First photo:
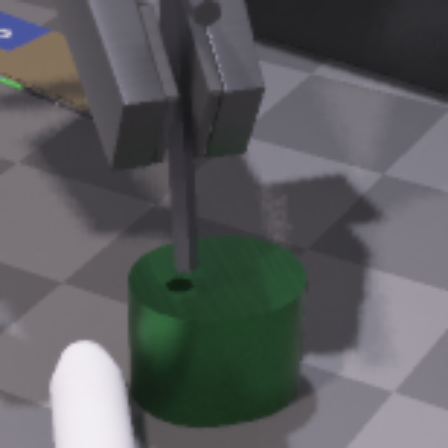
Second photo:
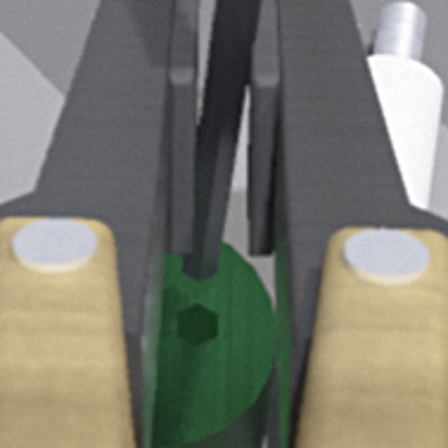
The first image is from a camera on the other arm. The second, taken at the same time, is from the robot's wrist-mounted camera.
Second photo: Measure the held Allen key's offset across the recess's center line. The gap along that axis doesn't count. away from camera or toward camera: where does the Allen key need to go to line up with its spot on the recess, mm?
toward camera, 3.4 mm
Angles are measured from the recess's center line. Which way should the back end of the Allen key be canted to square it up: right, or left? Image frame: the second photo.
It should be canted left.
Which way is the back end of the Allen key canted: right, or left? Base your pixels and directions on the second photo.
It's canted right.
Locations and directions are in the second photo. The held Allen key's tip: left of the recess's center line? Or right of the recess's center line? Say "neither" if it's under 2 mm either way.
neither
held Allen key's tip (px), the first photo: (186, 267)
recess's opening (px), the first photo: (179, 285)
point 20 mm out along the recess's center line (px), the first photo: (180, 166)
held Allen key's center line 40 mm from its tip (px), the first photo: (173, 10)
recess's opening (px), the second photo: (197, 324)
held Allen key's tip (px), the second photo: (199, 265)
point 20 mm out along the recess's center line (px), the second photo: (201, 215)
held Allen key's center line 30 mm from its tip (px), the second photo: (226, 78)
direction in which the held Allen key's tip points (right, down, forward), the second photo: [-0.04, 0.62, 0.78]
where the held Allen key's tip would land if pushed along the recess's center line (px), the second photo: (198, 291)
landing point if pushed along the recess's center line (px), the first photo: (186, 297)
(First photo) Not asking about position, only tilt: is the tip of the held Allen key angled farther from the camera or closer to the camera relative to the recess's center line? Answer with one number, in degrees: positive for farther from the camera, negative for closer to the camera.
0.8
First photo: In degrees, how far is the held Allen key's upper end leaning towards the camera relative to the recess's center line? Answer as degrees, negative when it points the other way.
0.8
